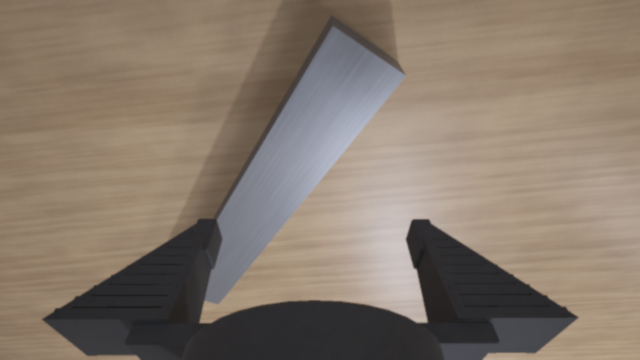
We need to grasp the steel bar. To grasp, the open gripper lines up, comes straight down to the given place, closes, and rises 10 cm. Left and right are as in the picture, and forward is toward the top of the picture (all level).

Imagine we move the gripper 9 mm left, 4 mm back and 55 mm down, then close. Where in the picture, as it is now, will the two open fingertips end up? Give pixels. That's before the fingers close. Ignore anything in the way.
(228, 158) and (368, 158)

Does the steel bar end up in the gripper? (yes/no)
no
